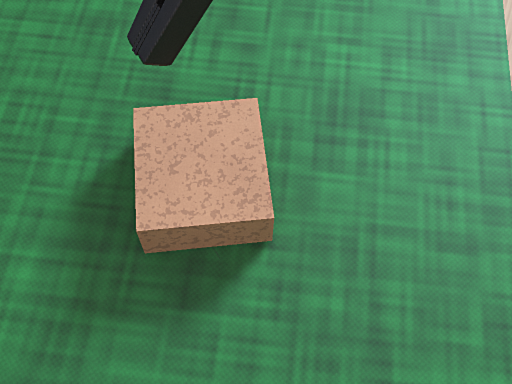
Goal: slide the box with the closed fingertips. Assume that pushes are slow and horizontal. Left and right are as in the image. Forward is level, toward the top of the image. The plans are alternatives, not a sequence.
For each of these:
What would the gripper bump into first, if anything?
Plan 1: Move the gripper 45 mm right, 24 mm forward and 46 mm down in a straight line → Nothing
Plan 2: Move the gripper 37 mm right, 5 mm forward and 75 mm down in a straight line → The box
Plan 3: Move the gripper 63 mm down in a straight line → The box
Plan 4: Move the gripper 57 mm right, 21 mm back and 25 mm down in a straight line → Nothing
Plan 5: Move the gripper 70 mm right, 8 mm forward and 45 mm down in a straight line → Nothing
